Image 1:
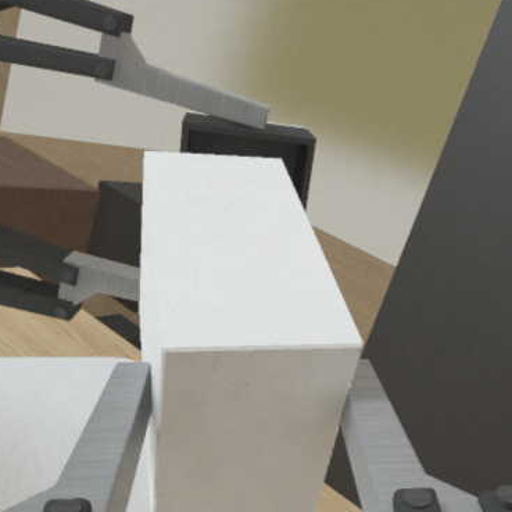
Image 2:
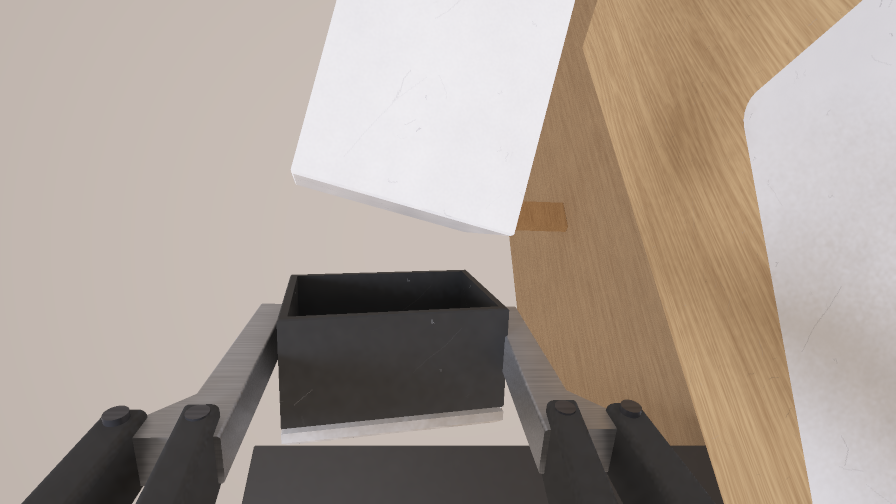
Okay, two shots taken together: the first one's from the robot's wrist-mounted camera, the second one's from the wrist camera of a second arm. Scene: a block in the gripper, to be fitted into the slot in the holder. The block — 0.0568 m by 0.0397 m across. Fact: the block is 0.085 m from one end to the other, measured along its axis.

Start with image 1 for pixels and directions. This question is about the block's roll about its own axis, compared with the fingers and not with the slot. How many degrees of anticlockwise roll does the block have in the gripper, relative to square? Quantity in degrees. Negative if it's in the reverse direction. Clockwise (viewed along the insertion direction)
-7
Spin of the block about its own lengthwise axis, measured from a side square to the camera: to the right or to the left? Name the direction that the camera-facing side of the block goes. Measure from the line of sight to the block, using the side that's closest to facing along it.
right
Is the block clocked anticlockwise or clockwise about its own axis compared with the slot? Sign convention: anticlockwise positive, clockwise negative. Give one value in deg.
1
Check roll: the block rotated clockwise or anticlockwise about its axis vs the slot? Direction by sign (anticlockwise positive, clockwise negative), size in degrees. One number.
1
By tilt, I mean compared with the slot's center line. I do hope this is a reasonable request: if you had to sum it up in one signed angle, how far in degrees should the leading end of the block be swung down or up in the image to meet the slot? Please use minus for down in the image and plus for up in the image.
-17°
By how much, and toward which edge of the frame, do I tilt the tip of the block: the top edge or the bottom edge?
17° toward the bottom edge
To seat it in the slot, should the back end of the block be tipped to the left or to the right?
left
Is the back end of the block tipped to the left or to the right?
right
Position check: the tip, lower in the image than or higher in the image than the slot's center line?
higher
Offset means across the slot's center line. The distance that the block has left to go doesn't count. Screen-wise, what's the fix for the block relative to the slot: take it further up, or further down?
Take it further down on the screen.
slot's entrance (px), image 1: (240, 220)
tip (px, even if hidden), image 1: (206, 237)
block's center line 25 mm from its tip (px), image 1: (216, 283)
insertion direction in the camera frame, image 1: [-0.12, -0.35, 0.93]
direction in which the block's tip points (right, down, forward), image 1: [-0.22, -0.60, 0.77]
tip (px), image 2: (395, 208)
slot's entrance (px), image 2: (389, 289)
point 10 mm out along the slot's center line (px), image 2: (389, 259)
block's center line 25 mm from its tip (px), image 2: (418, 123)
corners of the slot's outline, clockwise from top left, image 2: (297, 276), (461, 271), (498, 306), (287, 316)
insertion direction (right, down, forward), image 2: [-0.03, 0.98, 0.20]
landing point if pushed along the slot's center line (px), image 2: (394, 301)
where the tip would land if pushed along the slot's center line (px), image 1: (207, 216)
